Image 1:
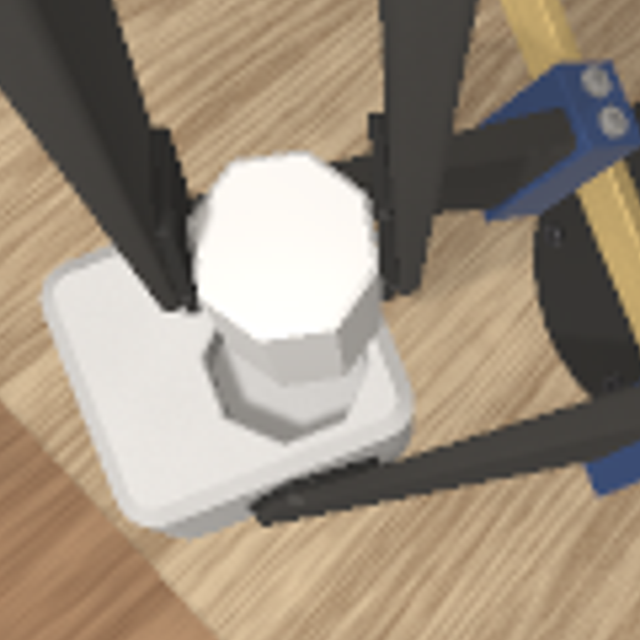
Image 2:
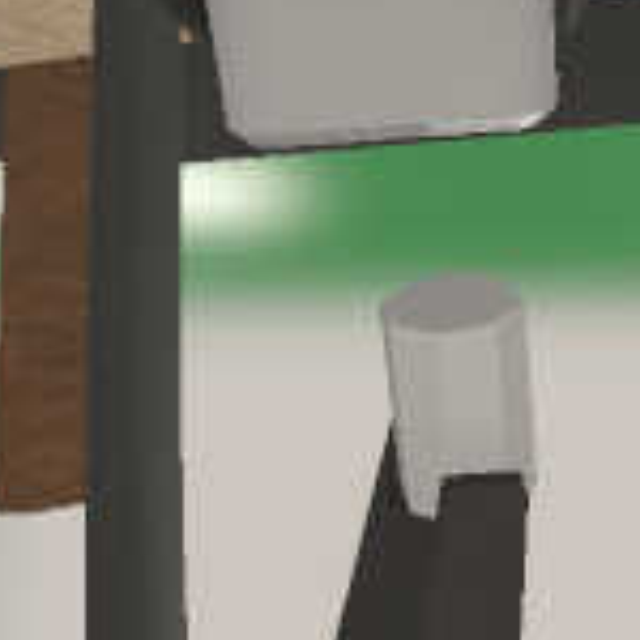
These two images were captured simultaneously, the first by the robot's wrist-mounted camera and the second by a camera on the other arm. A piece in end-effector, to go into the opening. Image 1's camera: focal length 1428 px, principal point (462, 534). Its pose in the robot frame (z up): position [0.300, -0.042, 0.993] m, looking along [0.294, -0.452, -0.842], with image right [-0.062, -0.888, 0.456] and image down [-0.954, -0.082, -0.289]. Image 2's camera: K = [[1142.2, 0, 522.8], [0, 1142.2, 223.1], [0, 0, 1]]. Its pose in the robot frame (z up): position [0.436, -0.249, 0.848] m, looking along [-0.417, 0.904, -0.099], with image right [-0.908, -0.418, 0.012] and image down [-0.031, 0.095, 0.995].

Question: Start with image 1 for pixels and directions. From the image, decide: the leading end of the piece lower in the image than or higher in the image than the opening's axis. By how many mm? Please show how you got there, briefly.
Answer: Tip at (301, 307), opening at (286, 359)
Gap along the axis ≈ 26.7 mm
Pushed straight in, it lands at (315, 347)
Its miss has a component of 12.4 px toward the top of the picture
Scale that way ≈ 7.04 px/mm
Offset = 12.4 / 7.04 = 1.8 mm
Answer: Higher, 1.8 mm
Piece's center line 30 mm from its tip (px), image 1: (283, 244)
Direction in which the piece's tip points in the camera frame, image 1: [-0.05, 0.06, 1.00]
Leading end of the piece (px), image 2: (451, 300)
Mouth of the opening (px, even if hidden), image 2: (434, 104)
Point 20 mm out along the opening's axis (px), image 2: (447, 242)
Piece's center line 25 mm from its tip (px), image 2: (465, 454)
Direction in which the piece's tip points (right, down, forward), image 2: [-0.06, -0.92, -0.39]
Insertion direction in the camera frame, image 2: [-0.06, -0.92, -0.39]
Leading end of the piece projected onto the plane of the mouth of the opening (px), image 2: (433, 114)
